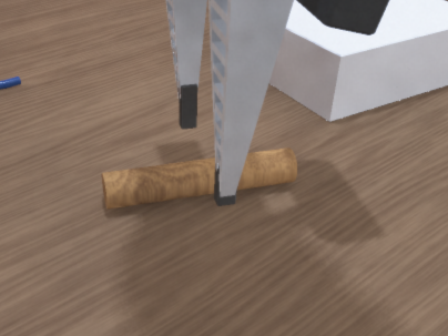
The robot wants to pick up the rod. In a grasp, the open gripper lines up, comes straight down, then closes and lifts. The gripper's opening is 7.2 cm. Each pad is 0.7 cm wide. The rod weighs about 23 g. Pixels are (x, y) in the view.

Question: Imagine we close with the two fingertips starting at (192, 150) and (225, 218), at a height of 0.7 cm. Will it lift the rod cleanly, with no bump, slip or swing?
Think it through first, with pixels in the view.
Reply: Way in: clear.
The fingers overlap it by 1.4 cm from their tips.
Width at the pads: 2.0 cm
Once gripped, the pads press on it head-on.
Weight: about 23 g
Center of mass: (200, 177), 0.5 cm horizontally from the middle of where it's gripped
The pads can hold that.
Answer: Yes.
